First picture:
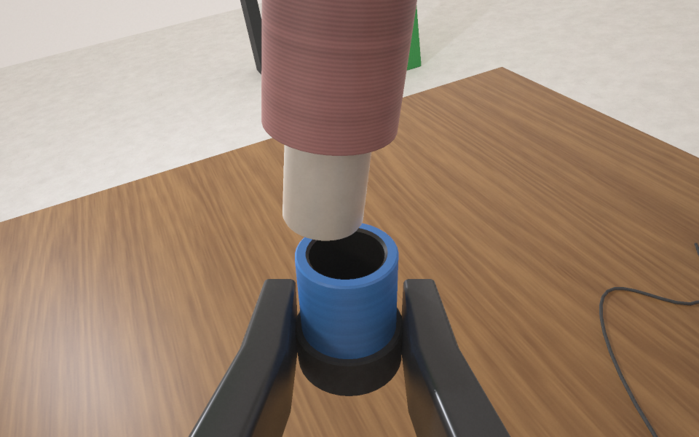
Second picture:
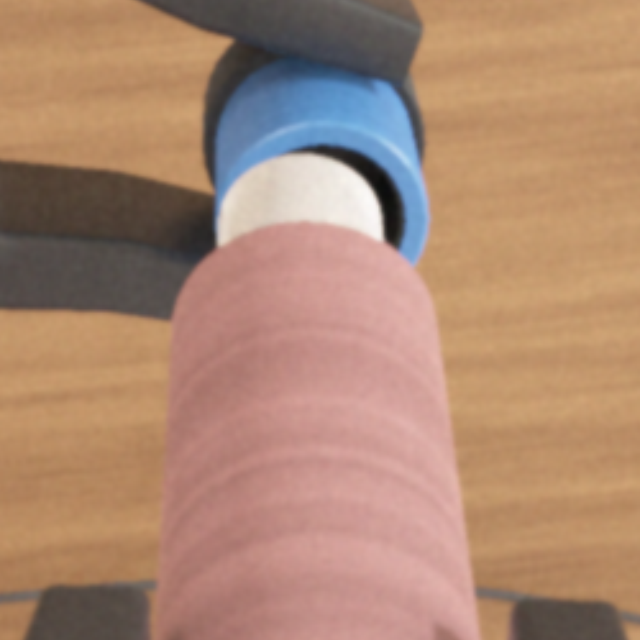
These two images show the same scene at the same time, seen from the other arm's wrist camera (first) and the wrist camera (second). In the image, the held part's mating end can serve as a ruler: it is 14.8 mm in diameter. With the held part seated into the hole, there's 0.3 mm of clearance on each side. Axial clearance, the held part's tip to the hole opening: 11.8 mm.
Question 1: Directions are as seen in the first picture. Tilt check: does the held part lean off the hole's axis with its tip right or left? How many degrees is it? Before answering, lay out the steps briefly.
Tip at x=322, y=217
30 mm back along its center line: x=335, y=58
If it were straight, that would be at x=313, y=59
The difference has a component of 22.0 px right
At about 6.53 px/mm, that's 22.0 / 6.53 = 3.4 mm
Its tail end leans asin(3.4 / 30) = 7° that way, so its tip points left
=> 7° left
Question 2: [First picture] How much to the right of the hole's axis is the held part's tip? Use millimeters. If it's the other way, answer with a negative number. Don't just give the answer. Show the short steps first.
Tip at x=322, y=217, hole at x=346, y=251
Gap along the axis ≈ 11.8 mm
Pushed straight in, it lands at x=325, y=266
Its miss has a component of 21.3 px left
Scale that way ≈ 5.06 px/mm
Offset = 21.3 / 5.06 = 4.2 mm
=> -4.2
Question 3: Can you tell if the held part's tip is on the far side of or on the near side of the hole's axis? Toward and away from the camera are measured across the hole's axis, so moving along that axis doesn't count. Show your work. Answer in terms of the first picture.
The first picture: tip at x=322, y=217, hole at x=346, y=251
The second picture: tip at x=299, y=222, hole at x=322, y=222
Let g be the gap along the axis, d the offset away from the first picture's camera, and s the offset to the right in the first picture
s ≈ -4.2 mm
In the first picture it looks 6.5 mm out along the axis: 0.77 g + 0.64 d + 0.01 s = 6.5
In the second picture it looks -2.1 mm across the axis (right is positive): 0.93 d - 0.38 s = -2.1
Solving: g = 11.8 mm, d = -4.0 mm
=> near side
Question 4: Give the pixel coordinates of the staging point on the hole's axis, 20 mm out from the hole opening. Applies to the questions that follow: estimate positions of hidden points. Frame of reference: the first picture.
x=343, y=166
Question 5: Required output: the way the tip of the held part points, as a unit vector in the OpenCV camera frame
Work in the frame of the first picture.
[-0.09, 0.82, 0.57]
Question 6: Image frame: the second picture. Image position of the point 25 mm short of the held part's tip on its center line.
x=305, y=375
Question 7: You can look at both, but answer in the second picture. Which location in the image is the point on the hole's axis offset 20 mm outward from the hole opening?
x=332, y=311
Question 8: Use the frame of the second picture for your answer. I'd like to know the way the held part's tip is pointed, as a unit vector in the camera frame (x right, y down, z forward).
[-0.04, -0.58, 0.82]
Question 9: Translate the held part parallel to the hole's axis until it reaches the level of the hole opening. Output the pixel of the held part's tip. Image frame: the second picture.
x=295, y=173
